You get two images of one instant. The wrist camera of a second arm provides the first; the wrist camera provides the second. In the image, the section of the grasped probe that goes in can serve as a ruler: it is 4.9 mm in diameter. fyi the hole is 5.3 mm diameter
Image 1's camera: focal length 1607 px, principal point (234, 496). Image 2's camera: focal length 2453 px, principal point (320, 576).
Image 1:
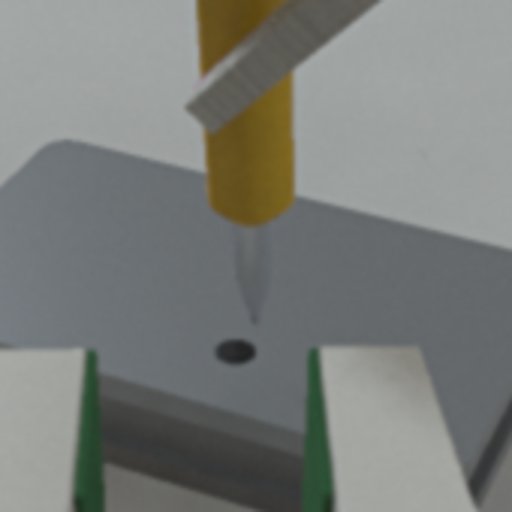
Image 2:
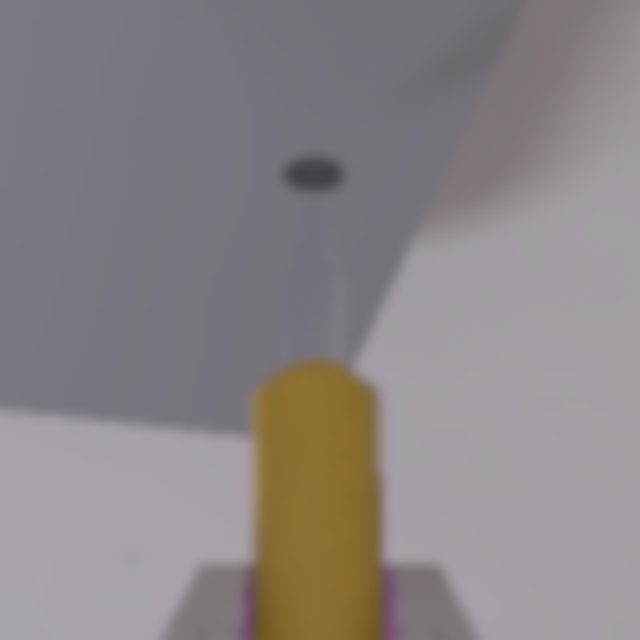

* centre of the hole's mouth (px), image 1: (235, 351)
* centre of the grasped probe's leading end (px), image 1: (256, 323)
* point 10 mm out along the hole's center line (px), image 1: (235, 285)
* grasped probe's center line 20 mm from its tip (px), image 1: (250, 181)
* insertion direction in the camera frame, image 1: [0.00, 0.73, 0.68]
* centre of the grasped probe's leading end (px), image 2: (313, 204)
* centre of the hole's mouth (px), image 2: (314, 174)
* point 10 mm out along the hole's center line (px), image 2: (313, 276)
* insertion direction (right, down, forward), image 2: [0.00, -0.90, 0.43]
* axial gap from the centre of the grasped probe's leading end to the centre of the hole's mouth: 4.7 mm
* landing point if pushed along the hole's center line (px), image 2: (313, 156)
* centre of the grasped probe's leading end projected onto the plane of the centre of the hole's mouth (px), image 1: (255, 354)
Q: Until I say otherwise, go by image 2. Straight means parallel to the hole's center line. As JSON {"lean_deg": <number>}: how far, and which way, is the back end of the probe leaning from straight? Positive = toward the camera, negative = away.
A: {"lean_deg": -2}
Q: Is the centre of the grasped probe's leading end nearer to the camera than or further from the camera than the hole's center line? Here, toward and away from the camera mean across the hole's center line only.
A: nearer
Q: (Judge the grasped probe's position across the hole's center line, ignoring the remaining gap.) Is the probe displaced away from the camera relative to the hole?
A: No
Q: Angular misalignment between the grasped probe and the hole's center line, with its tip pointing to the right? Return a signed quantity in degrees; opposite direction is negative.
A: -1
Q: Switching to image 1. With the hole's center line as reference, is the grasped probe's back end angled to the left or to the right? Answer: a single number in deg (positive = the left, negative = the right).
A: +3
